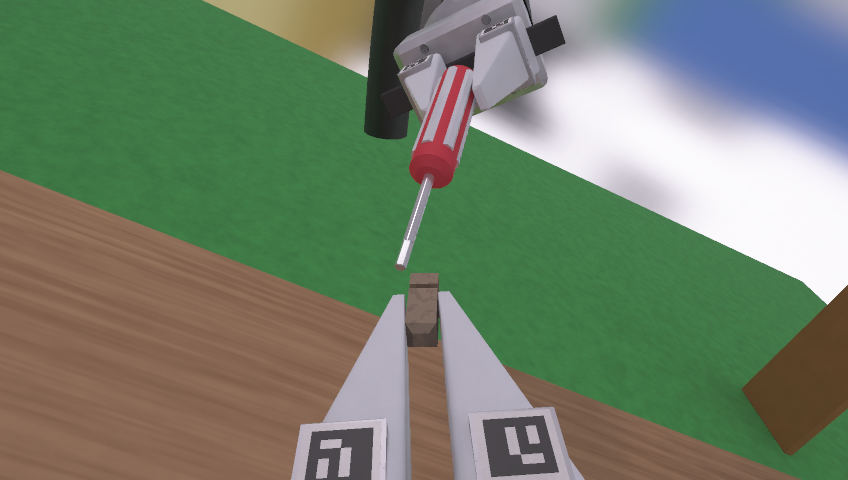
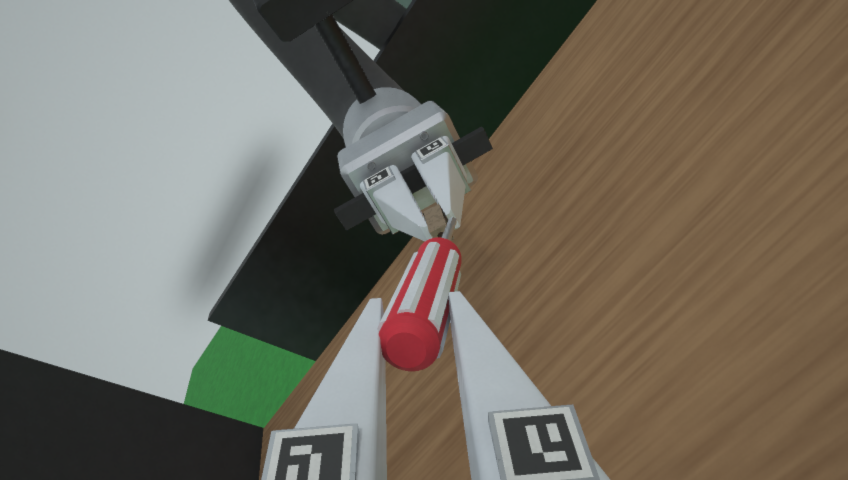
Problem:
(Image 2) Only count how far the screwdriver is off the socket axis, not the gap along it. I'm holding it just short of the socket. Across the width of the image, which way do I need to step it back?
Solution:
To the left.
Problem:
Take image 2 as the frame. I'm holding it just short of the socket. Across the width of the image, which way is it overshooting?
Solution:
To the right.
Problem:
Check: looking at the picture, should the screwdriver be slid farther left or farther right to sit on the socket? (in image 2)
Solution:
Farther left
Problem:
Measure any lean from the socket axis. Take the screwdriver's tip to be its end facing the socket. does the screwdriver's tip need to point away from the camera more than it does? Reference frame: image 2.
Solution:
no
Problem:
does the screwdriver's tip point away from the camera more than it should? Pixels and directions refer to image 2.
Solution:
yes
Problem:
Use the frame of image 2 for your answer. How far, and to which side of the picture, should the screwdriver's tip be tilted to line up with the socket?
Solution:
12.6° to the left
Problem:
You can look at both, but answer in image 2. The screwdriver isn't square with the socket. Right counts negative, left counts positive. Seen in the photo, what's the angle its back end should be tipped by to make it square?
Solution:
-12.6°
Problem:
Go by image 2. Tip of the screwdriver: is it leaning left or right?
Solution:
Right.
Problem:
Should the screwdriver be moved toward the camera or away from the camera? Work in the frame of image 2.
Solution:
away from the camera
